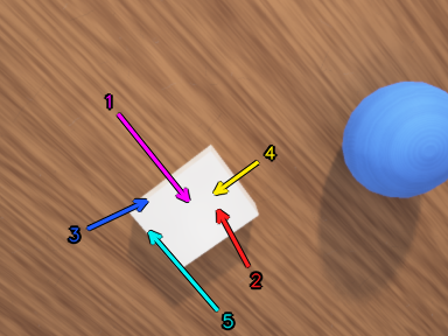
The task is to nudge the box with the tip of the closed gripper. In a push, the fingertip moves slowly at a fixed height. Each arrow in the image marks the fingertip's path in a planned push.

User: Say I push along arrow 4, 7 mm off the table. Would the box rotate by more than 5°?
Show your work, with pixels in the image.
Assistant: The push goes from [257, 162] to [215, 192].
In the image, it goes mostly left.
The center of mass is at [195, 207].
The push's line passes through the center of mass.
Pushing left, through the center of mass, slides it with almost no turn.
Answer: No.
